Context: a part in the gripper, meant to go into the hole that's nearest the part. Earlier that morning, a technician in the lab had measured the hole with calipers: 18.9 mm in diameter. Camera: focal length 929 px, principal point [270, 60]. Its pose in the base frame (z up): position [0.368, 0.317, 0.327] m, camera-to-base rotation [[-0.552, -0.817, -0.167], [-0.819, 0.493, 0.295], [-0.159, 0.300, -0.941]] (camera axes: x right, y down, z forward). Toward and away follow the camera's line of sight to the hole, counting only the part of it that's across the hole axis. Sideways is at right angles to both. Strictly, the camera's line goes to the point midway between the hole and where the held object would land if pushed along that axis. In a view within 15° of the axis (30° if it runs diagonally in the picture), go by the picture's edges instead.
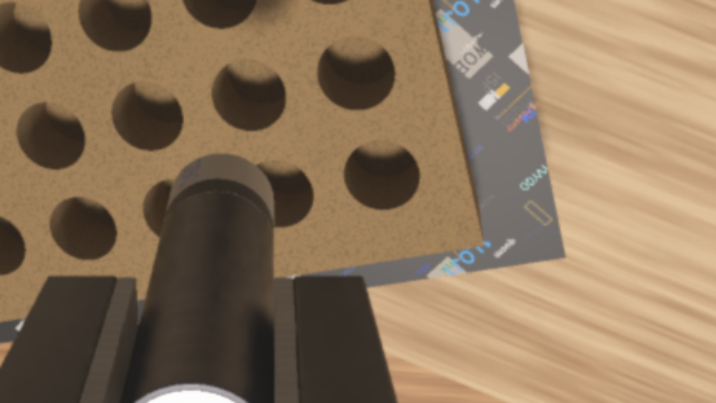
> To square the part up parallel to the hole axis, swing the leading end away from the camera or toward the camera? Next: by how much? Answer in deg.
Toward, 5°
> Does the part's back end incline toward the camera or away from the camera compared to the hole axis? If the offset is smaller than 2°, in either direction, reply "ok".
Toward
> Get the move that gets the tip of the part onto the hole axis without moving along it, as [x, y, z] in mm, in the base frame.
[0.5, 8.5, 0.0]
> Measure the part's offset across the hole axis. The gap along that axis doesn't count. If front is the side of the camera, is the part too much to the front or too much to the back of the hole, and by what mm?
Too much to the front, 7.0 mm.
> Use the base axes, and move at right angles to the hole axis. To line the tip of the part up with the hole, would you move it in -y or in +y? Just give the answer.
+y
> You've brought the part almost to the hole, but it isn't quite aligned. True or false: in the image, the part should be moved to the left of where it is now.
True
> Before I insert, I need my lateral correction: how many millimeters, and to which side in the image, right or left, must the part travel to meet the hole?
4.8 mm, left
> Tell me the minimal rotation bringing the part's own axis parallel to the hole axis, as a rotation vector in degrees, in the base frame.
[-8, 4, 0]
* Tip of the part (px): [221, 200]
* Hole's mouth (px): [248, 95]
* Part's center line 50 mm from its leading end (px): [202, 372]
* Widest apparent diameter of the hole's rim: 76 px
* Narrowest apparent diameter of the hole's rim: 70 px
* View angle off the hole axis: 22°
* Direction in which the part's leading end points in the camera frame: [0.00, -0.29, 0.96]
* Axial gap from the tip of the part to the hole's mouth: 66.1 mm
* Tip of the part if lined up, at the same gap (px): [182, 219]
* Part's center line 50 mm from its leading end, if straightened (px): [139, 375]
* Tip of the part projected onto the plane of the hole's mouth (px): [278, 80]
